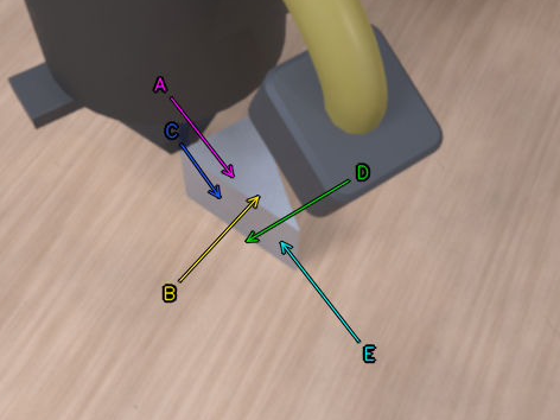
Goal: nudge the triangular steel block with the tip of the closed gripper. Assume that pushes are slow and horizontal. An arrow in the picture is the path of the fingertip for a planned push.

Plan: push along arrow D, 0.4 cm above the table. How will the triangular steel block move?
It slides, and turns clockwise by about 60° (seen from above).
